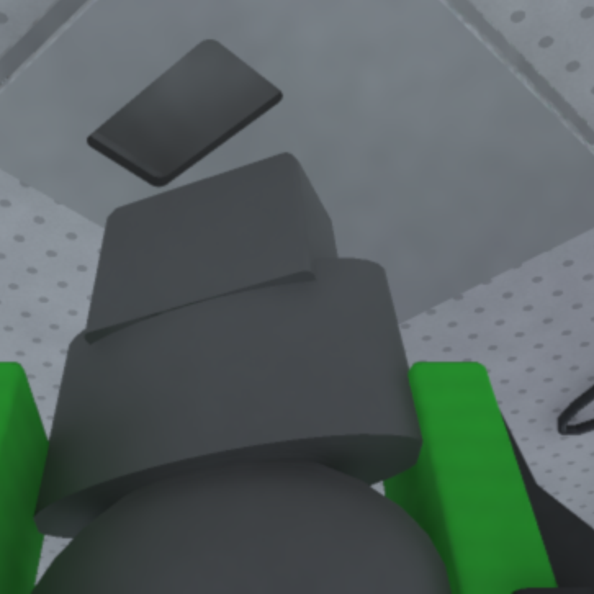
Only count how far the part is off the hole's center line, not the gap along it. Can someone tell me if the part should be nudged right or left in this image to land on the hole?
It should be nudged left.

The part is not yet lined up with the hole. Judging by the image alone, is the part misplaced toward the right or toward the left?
Toward the right

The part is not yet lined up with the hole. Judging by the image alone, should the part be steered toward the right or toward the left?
Toward the left

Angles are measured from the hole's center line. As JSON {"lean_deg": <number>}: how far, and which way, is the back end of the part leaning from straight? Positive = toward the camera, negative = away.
{"lean_deg": 2}

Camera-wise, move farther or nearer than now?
Nearer

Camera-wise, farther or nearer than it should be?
Farther

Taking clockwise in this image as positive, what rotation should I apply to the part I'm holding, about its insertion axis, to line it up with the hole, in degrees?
-21°

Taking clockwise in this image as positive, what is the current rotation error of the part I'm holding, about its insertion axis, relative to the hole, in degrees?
+21°

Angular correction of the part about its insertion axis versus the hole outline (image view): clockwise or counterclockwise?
counterclockwise

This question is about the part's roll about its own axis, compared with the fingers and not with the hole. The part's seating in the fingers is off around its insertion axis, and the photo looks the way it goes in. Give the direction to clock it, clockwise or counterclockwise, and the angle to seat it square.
clockwise, 24°

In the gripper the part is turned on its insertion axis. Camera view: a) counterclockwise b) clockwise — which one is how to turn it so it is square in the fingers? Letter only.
b

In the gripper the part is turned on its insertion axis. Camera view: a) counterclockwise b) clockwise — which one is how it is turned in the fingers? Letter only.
a
